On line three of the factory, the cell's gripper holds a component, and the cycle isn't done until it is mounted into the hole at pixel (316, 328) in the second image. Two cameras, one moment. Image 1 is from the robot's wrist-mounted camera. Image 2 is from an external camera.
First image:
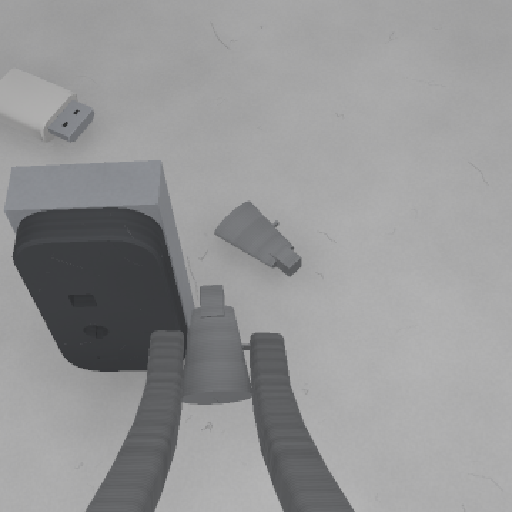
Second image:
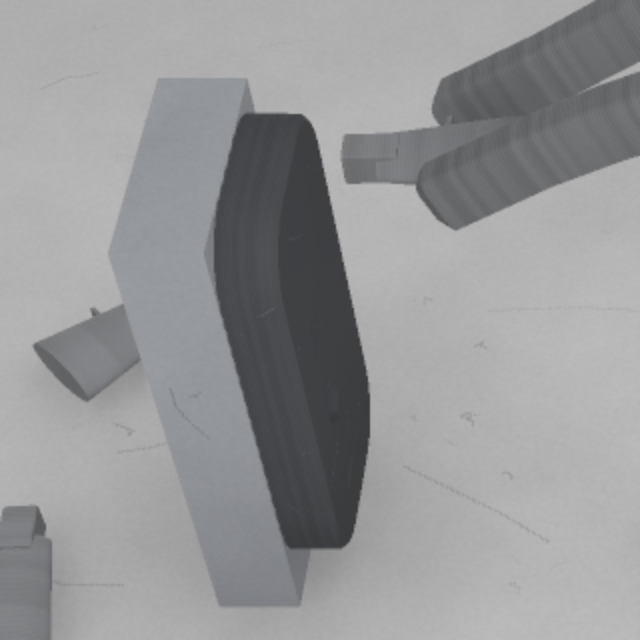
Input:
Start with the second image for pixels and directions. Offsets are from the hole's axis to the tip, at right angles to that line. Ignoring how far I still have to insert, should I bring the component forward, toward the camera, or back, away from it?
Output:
I should bring it forward.

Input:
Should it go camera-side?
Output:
Yes.

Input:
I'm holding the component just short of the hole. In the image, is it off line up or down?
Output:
up

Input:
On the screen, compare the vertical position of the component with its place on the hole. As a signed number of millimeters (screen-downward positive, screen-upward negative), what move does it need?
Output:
+24 mm

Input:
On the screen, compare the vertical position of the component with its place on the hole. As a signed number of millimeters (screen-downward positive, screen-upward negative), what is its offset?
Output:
-24 mm

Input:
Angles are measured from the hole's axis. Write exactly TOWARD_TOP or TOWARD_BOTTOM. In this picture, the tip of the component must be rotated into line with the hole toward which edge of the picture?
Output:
TOWARD_TOP

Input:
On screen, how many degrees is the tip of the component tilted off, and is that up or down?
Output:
2°, down
